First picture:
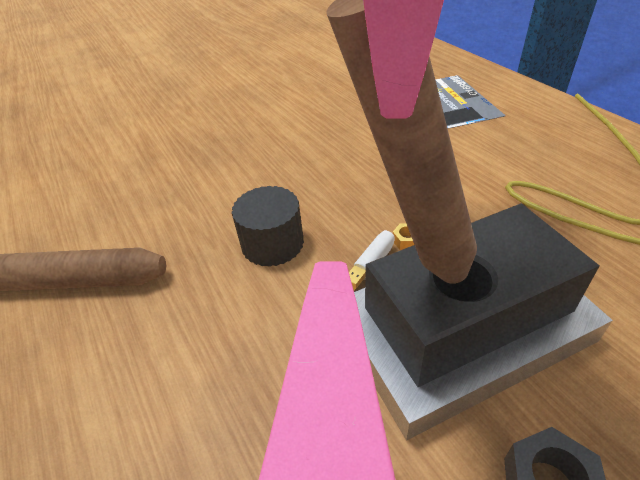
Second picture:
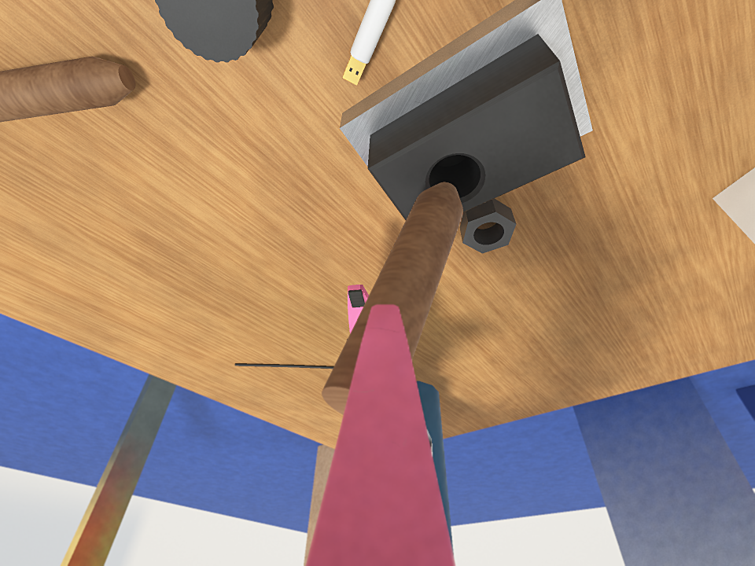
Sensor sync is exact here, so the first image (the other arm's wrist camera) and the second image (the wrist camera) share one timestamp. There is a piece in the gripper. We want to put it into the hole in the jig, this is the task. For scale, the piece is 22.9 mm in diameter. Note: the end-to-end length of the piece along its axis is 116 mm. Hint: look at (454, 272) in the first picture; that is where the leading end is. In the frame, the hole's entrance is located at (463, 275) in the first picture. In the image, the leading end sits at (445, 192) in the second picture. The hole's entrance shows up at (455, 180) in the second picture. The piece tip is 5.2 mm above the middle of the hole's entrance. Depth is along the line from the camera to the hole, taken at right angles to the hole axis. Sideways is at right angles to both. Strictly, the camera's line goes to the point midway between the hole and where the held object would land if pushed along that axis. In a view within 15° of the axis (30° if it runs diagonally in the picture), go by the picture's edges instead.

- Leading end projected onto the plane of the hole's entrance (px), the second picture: (444, 186)
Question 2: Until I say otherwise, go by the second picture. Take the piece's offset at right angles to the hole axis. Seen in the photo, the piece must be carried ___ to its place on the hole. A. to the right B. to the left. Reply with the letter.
A
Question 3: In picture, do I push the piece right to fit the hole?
Yes
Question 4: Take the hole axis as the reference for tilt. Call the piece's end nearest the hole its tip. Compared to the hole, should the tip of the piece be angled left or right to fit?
Left.
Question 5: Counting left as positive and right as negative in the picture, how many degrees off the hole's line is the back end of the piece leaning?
19°
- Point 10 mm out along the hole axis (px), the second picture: (457, 192)
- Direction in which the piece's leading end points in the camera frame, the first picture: [0.39, 0.67, 0.63]
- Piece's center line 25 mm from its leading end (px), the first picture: (441, 232)
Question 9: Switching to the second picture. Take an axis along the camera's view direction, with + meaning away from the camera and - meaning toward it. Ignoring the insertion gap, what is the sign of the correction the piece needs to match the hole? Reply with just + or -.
-
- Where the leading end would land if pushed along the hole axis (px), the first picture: (452, 280)
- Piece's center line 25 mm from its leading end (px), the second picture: (432, 224)
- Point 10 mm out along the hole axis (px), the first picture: (466, 259)
